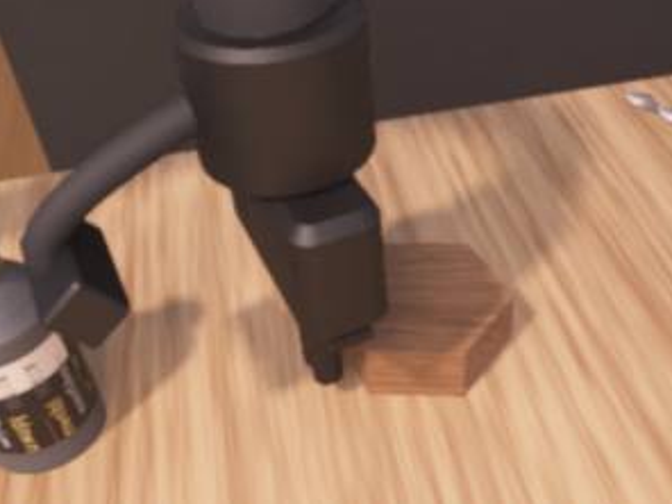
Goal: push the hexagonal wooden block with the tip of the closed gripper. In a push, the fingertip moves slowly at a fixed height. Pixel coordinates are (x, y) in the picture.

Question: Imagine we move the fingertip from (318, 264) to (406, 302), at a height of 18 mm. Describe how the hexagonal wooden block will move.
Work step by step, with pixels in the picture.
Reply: In the picture, it goes mostly right.
The center of mass is at (420, 316). Projected to the push's height, it's at (420, 310).
The push's line passes through the center of mass.
Pushing right, through the center of mass, slides it with almost no turn.
Answer: It slides along with almost no turn.
